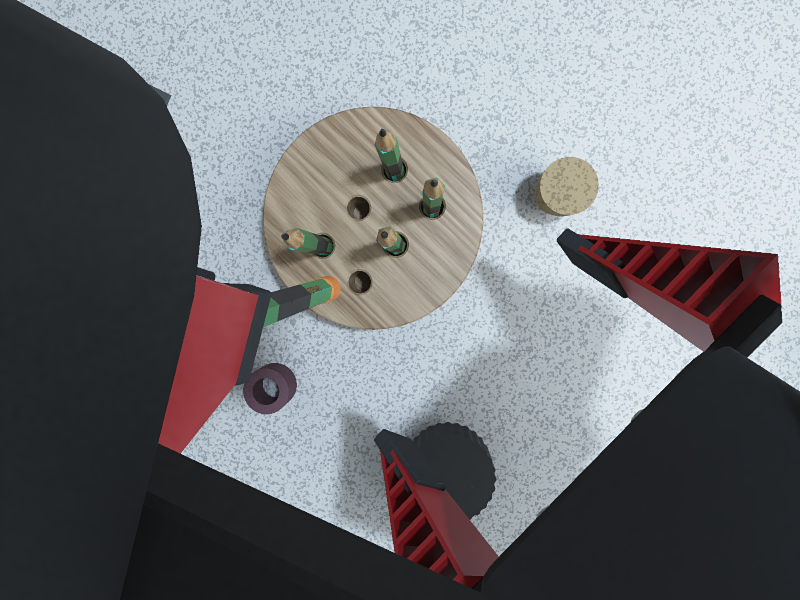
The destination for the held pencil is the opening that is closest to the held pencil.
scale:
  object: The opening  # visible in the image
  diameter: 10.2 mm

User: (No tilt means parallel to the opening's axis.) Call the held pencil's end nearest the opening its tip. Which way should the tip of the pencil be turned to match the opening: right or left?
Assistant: Left
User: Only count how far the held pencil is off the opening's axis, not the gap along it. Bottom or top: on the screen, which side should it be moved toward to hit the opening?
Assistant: top
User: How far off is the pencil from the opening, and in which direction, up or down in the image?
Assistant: 0.7 mm down
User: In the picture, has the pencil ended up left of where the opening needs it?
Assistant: Yes
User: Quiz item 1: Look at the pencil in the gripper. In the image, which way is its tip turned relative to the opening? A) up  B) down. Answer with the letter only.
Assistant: A
